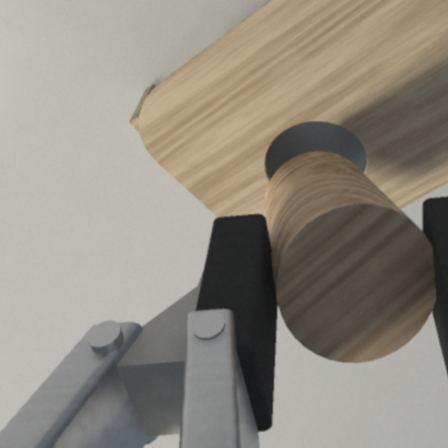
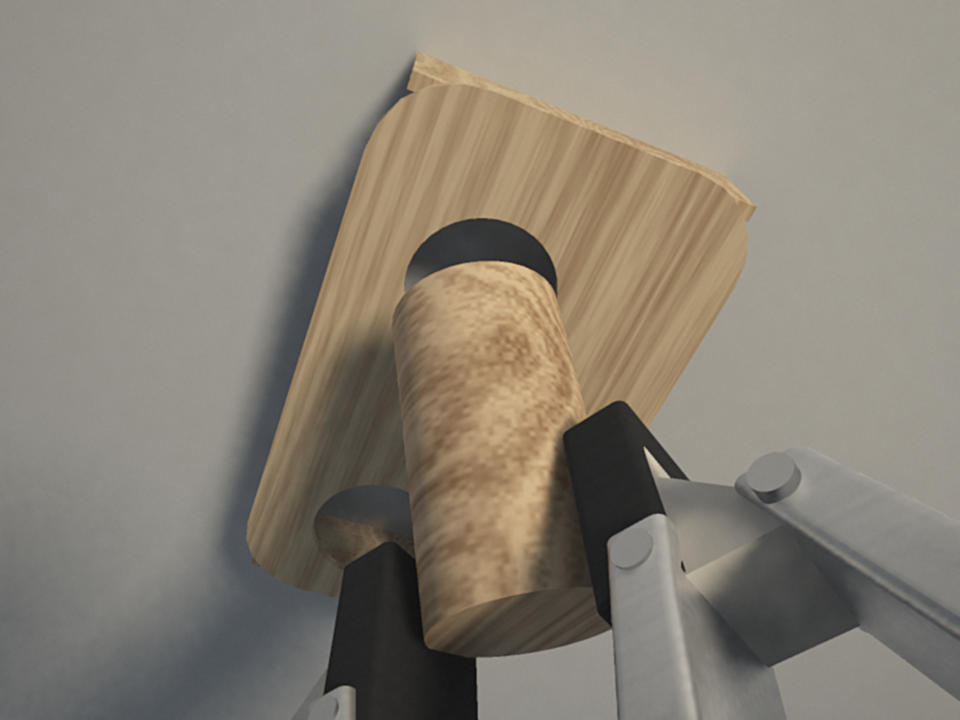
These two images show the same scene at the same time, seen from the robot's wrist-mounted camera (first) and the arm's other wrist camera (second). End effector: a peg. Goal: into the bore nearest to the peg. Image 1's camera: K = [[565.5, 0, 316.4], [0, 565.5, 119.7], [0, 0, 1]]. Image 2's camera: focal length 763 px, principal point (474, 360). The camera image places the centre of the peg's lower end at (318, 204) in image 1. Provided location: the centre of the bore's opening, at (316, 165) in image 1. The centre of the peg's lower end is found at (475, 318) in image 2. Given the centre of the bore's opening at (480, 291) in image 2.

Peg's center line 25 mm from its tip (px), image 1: (334, 235)
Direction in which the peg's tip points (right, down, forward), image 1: [-0.13, -0.12, 0.98]
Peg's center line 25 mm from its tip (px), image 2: (499, 449)
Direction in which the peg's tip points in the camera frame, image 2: [-0.14, -0.81, 0.57]
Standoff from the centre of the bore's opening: 14.1 mm
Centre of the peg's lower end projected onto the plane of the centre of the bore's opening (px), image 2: (473, 282)
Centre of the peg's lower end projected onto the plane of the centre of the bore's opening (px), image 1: (316, 172)
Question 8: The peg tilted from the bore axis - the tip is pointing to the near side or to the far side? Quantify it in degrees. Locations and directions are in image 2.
24° to the near side
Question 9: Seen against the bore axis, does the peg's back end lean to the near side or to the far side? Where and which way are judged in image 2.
Far side
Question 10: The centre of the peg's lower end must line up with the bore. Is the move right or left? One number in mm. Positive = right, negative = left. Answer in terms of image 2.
1.3
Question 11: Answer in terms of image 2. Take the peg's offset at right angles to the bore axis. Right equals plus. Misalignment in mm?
-1.3 mm
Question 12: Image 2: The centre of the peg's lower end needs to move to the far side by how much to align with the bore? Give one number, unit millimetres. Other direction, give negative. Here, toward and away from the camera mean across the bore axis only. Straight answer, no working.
1.9
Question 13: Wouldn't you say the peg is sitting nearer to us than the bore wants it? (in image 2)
Yes
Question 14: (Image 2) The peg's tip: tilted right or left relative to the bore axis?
Left
